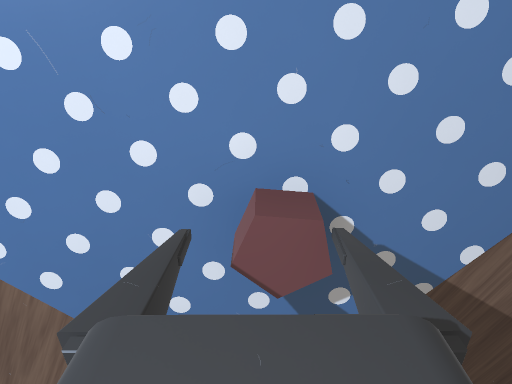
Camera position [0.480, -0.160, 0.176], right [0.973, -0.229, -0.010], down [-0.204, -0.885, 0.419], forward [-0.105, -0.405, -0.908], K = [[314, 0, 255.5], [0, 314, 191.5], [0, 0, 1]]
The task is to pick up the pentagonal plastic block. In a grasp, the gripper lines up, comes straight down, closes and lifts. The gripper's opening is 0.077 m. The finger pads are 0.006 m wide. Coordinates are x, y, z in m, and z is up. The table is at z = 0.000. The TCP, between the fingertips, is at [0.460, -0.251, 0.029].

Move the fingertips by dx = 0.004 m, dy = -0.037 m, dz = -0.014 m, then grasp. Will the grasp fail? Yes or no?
Yes

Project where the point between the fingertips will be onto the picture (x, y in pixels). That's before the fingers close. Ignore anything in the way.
[281, 268]

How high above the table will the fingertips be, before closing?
0.015 m

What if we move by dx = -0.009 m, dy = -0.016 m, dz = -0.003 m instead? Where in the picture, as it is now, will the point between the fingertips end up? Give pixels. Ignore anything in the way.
[252, 256]

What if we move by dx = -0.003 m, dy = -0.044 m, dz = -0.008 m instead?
[272, 284]

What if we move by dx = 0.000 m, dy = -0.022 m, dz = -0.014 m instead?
[269, 250]

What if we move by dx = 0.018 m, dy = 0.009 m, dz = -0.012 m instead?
[289, 202]

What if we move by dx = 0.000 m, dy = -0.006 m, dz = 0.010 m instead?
[264, 252]
